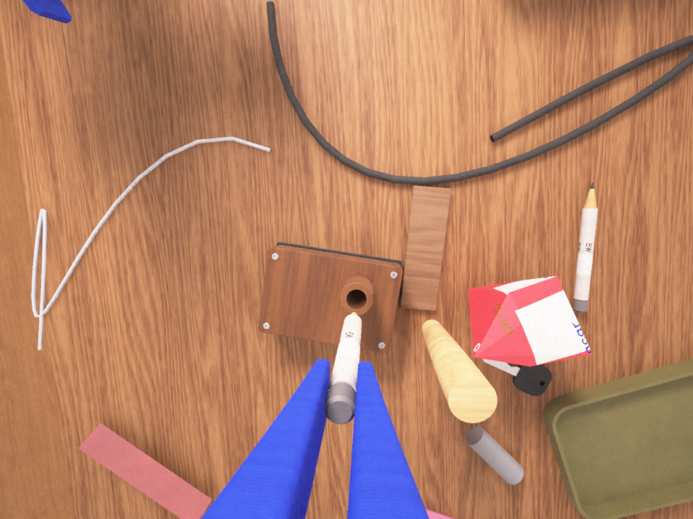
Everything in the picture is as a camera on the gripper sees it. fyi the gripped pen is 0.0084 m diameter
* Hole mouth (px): [356, 299]
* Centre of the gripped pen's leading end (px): [354, 312]
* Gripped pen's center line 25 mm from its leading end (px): [352, 328]
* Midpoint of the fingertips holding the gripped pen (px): [343, 384]
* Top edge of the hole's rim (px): [356, 289]
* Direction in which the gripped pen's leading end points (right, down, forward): [0.07, -0.14, 0.99]
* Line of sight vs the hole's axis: 13.3 degrees
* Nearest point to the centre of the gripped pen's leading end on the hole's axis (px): [355, 303]
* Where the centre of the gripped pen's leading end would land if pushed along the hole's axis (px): [355, 307]
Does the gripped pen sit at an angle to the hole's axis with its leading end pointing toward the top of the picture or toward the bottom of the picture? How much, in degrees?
2.1 degrees up
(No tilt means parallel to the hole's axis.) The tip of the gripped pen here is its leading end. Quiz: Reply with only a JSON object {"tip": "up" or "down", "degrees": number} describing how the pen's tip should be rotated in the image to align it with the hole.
{"tip": "down", "degrees": 2.1}
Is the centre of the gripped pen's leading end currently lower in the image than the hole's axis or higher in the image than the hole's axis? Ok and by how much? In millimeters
4 mm lower
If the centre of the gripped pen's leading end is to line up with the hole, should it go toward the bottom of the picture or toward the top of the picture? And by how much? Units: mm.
4 mm up
